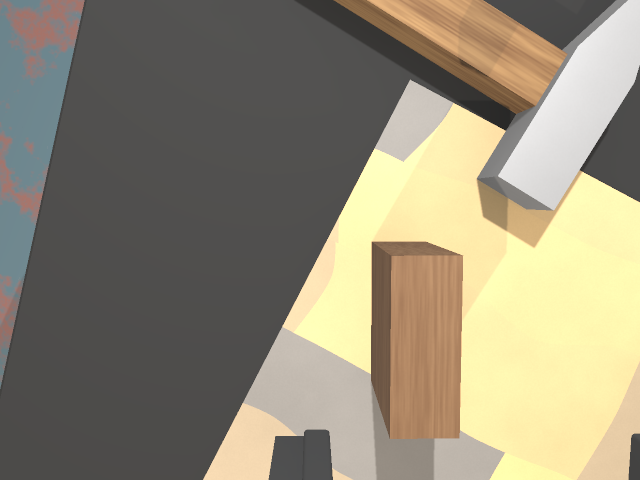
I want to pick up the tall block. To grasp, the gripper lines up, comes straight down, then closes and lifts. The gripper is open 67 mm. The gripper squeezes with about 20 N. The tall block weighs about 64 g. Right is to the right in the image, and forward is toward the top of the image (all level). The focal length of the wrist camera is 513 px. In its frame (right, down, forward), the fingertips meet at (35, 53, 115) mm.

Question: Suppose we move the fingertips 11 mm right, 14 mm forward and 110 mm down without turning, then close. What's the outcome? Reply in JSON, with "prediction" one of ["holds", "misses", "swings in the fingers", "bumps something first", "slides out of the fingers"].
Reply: {"prediction": "holds"}

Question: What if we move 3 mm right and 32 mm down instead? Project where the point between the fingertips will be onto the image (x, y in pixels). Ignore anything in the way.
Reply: (453, 417)

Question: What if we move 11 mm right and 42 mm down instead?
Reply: (471, 402)
